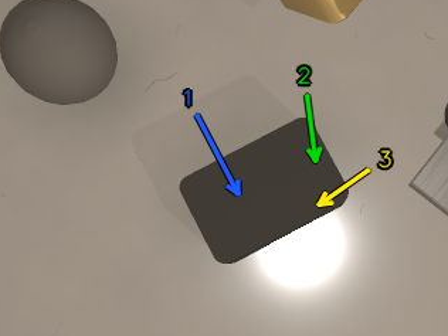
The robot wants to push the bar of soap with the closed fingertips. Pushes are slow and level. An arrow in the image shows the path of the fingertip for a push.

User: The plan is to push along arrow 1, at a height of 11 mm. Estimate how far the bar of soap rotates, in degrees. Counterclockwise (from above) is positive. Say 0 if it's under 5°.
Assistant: 27

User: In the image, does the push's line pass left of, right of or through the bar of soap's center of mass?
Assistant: Left of it

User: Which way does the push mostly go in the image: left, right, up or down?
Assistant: down
